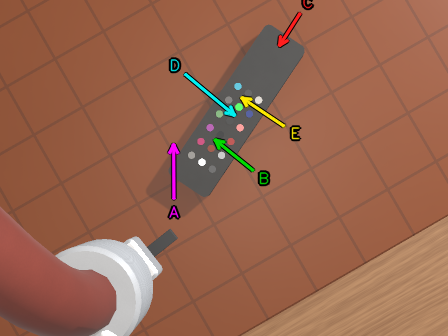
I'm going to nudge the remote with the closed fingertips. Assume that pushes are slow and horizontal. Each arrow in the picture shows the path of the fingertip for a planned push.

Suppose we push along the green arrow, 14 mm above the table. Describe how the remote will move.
It slides, and turns clockwise by about 20° (seen from above).
